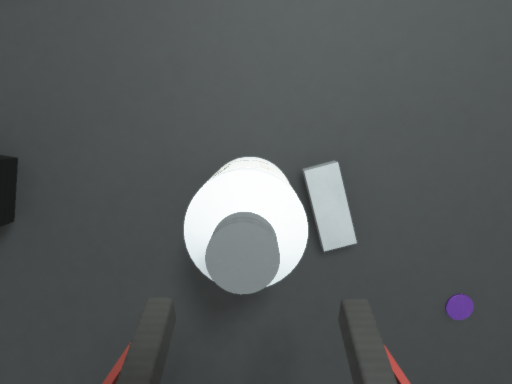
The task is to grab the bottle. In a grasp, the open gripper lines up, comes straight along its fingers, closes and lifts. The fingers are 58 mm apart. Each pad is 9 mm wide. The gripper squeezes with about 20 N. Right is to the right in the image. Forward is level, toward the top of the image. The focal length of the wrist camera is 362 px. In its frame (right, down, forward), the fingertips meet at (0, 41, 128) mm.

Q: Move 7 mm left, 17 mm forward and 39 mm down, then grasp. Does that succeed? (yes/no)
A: yes
